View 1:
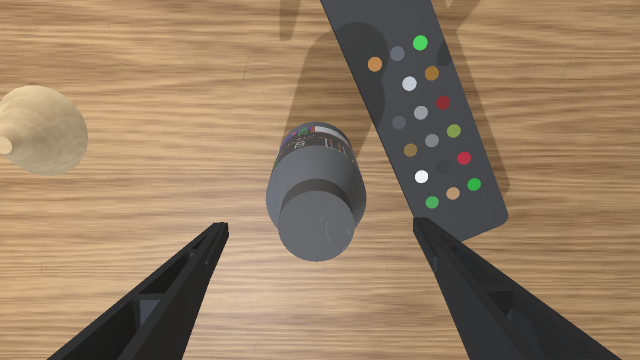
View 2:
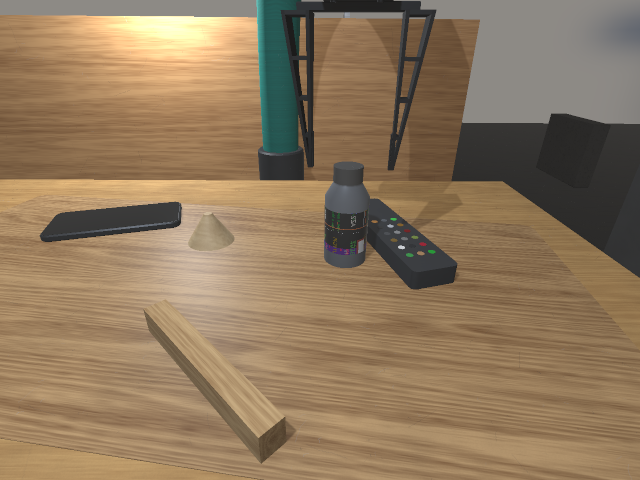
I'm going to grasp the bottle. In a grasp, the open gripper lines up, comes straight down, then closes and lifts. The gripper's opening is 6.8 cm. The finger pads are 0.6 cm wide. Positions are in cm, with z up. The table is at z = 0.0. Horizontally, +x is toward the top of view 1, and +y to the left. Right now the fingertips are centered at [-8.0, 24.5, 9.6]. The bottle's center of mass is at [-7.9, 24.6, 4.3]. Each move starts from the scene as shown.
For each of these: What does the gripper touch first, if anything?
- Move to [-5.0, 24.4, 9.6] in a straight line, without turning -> Nothing
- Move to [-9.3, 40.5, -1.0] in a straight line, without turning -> The bottle
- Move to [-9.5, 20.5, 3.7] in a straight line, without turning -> The bottle
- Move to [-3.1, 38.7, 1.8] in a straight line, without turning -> The bottle
